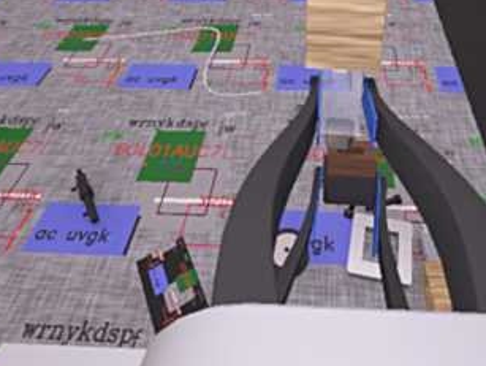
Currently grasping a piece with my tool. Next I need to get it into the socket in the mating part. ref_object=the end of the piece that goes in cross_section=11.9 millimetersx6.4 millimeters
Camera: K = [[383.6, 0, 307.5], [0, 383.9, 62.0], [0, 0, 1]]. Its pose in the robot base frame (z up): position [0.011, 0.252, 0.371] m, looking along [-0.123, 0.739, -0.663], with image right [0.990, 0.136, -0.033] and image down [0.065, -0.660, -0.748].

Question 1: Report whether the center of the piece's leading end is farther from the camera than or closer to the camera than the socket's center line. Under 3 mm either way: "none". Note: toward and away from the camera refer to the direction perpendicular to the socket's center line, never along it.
closer
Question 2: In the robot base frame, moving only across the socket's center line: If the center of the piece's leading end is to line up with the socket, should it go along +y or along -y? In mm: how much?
18 mm +y
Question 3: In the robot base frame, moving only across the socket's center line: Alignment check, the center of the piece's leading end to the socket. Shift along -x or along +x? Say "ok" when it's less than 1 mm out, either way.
+x
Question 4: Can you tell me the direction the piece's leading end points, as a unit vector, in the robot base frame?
[0.00, -0.41, -0.91]
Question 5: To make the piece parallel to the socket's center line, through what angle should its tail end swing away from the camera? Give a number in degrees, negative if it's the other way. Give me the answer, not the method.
-2
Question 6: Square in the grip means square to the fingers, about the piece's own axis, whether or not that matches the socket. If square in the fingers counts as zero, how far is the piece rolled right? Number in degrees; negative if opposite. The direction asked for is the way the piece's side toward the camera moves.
-4
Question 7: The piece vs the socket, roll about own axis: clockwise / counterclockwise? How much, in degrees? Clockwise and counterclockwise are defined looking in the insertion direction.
4° clockwise
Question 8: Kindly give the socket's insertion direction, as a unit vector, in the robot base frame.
[0.00, -0.38, -0.93]
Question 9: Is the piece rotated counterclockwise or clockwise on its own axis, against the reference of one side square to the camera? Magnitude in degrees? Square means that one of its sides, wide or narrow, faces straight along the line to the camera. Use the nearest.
0°
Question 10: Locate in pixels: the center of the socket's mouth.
(351, 149)
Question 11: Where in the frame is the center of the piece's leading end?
(338, 145)
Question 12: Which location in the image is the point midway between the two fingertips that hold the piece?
(340, 87)
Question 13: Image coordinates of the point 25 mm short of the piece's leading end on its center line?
(341, 89)
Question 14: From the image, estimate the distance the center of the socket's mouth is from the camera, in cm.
18.7 cm
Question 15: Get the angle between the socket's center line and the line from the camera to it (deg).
58
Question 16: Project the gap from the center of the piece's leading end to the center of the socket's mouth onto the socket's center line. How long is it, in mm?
14 mm
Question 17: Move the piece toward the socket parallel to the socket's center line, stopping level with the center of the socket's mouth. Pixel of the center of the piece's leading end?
(336, 173)
